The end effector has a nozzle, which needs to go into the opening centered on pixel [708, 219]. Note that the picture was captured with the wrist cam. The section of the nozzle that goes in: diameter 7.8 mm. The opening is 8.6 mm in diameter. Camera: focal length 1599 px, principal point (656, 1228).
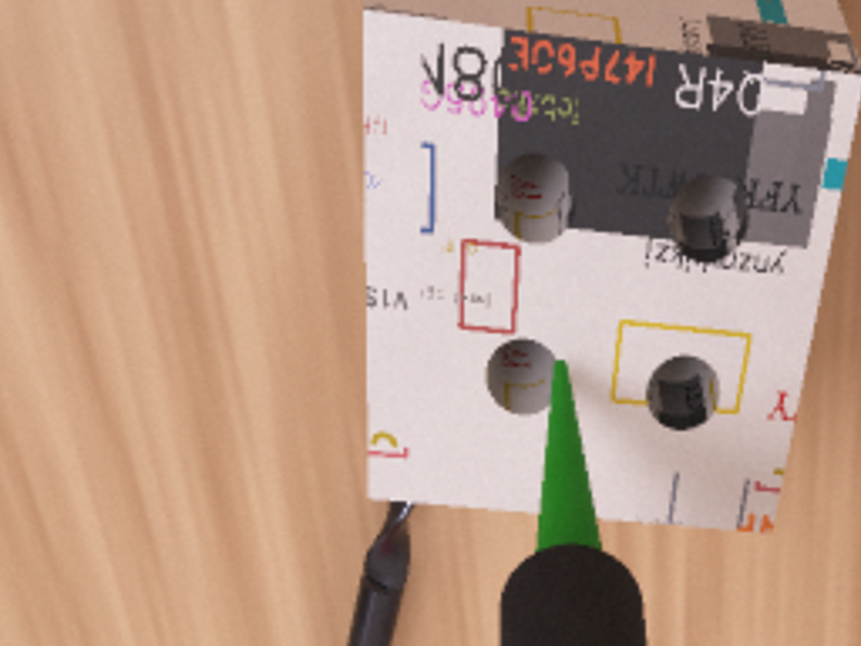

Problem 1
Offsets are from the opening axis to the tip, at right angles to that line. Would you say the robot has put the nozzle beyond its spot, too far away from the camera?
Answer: Yes
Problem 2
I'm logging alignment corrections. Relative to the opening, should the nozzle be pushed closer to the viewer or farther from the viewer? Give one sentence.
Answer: It should be pushed closer to the viewer.
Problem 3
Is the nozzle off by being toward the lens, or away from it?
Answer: Away from the lens, 12 mm.
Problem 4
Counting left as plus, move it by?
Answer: -18 mm
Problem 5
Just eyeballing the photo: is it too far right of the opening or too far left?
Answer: It's too far left.
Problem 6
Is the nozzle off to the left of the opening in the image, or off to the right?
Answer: It's off to the left.
